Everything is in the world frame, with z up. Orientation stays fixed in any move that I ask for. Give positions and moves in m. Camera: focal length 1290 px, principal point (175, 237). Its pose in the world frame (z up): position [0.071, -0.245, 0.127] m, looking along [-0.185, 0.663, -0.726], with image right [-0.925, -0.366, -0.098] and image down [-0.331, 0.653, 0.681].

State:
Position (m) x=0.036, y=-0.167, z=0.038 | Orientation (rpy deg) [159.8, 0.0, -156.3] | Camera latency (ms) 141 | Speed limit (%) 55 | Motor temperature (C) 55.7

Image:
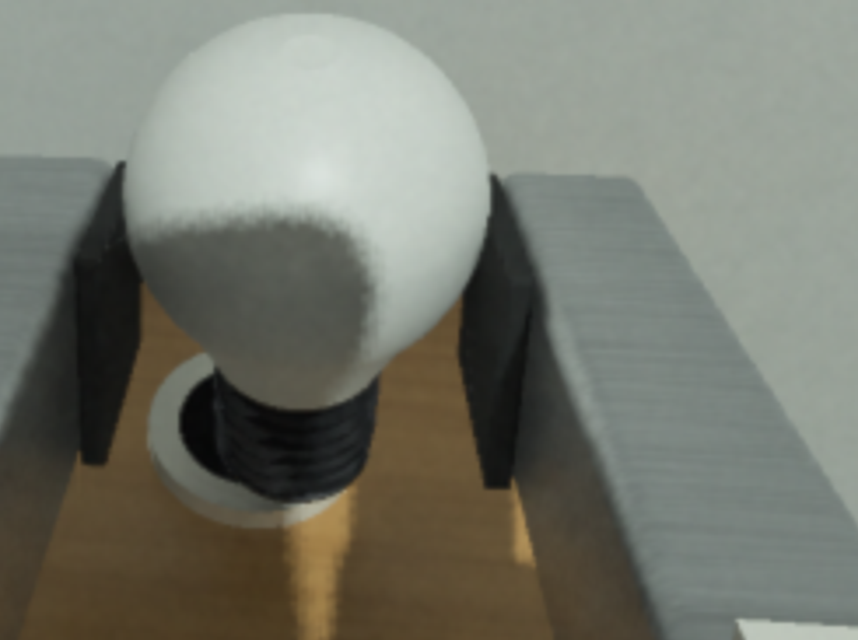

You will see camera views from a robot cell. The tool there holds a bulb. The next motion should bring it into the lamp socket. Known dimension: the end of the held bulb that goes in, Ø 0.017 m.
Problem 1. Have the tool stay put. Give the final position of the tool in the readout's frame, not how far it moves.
x=0.036, y=-0.167, z=0.038

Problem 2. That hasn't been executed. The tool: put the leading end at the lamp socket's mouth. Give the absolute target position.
x=0.038, y=-0.161, z=0.032
